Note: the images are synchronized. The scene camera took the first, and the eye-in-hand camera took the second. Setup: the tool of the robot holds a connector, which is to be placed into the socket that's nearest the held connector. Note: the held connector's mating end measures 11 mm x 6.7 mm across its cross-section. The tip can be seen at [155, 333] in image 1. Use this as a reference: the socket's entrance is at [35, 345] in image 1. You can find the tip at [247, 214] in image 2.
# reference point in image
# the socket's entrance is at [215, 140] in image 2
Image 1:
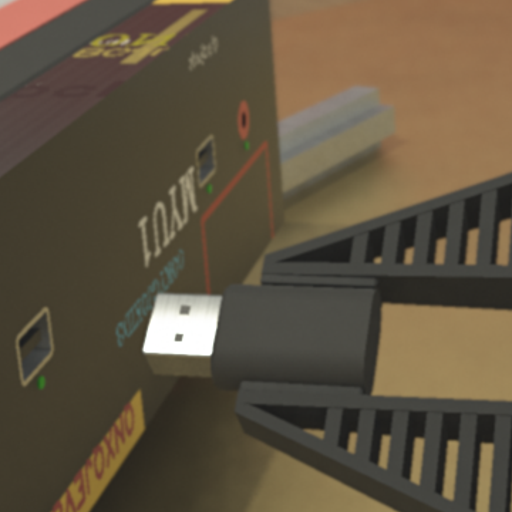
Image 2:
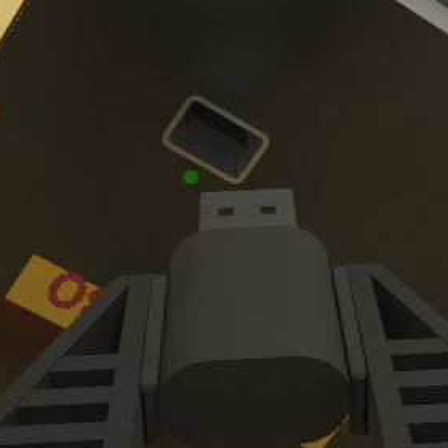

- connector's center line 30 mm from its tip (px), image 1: [344, 342]
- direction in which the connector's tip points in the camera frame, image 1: [-0.96, -0.02, 0.28]
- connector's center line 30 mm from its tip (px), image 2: [253, 373]
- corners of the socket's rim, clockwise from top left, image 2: [193, 98], [265, 140], [236, 180], [165, 140]
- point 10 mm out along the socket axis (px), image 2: [215, 173]
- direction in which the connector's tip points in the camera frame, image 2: [-0.05, -0.39, 0.92]
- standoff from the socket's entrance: 0.0188 m
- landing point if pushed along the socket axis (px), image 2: [244, 146]
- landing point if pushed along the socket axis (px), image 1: [43, 328]

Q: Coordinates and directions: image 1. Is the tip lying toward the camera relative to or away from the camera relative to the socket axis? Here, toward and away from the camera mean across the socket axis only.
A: away

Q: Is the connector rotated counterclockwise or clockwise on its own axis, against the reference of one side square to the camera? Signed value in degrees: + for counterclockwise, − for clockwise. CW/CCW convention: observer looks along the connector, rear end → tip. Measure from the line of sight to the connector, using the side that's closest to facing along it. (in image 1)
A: -30

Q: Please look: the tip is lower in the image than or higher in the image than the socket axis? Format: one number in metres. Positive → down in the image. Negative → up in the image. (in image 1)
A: -0.0028

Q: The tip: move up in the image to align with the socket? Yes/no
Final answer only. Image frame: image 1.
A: no

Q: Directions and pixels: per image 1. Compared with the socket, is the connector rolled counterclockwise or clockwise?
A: counterclockwise

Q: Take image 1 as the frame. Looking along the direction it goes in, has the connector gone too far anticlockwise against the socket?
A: Yes

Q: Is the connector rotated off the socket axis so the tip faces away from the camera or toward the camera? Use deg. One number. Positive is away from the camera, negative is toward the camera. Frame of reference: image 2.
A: 0

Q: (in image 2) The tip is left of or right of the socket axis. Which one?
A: right

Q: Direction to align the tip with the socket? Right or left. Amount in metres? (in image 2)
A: left, 0.0039 m
